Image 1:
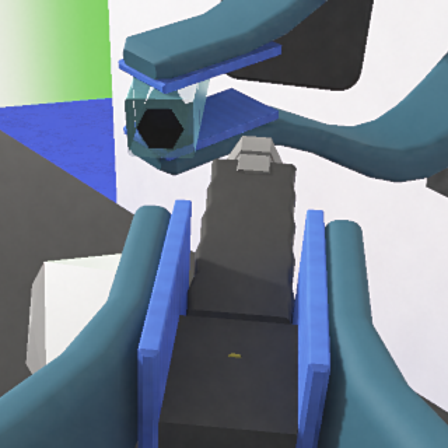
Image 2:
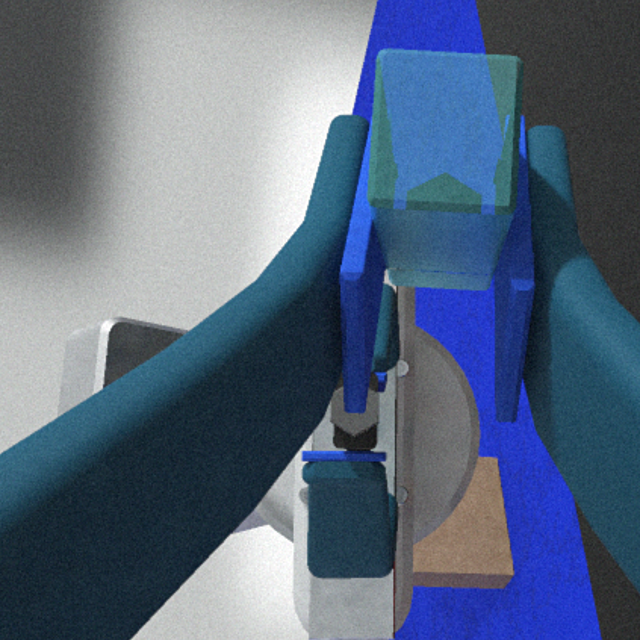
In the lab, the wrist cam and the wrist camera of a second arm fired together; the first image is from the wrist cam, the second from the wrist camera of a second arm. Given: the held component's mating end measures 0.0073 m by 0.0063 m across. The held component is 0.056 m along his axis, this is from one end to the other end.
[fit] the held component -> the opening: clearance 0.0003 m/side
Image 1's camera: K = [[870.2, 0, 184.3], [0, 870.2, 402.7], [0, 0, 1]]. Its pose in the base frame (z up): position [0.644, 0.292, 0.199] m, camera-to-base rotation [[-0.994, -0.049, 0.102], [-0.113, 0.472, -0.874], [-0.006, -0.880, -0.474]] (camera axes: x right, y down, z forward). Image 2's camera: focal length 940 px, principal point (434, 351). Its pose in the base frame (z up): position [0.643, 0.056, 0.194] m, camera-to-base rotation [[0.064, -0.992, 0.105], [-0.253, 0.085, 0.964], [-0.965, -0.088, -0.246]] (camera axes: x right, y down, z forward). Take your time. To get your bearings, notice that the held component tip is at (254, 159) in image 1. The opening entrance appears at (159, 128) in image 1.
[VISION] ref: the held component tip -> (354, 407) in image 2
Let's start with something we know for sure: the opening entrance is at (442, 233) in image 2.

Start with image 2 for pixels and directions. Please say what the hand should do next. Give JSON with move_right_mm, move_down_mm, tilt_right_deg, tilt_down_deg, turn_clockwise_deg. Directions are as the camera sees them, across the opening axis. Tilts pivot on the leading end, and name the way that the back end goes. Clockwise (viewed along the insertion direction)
{"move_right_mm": 11.2, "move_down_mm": -16.2, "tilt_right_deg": 4, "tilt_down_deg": 0, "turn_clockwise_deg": -3}
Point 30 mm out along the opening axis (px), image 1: (132, 226)
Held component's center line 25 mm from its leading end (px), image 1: (245, 254)
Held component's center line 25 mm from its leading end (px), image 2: (357, 415)
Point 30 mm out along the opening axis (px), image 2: (440, 285)
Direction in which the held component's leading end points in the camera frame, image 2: [0.07, -0.11, -0.99]
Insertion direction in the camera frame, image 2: [0.00, -0.11, -0.99]
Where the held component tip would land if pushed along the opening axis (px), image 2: (329, 394)
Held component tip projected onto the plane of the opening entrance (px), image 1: (264, 68)
